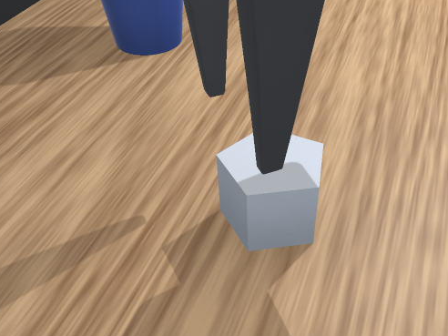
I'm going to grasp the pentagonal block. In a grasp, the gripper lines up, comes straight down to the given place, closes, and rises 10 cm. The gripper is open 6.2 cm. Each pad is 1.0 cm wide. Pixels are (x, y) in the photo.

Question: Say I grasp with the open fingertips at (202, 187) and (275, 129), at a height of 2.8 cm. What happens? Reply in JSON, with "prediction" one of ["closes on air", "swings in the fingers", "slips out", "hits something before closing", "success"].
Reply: {"prediction": "success"}
